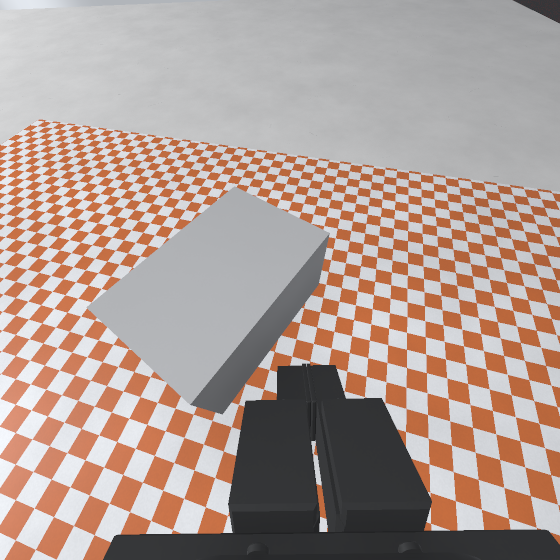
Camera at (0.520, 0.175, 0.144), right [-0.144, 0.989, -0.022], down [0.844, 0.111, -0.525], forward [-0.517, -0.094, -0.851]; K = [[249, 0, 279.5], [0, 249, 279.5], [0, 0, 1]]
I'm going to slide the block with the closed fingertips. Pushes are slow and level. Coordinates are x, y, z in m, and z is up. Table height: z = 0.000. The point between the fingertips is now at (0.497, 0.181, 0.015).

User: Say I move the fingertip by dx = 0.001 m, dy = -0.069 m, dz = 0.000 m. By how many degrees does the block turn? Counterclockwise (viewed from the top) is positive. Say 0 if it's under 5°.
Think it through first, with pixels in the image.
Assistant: The push goes from (305, 381) to (169, 364).
In the image, it goes mostly left.
The center of mass is at (228, 293). Projected to the push's height, it's at (232, 301).
The push's line passes below the center of mass.
Pushing left, below the center of mass, turns it clockwise.
Answer: -38

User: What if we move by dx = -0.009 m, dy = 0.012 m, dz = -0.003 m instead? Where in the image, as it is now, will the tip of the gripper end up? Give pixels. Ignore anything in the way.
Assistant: (331, 366)

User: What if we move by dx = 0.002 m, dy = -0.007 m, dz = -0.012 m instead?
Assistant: (290, 386)
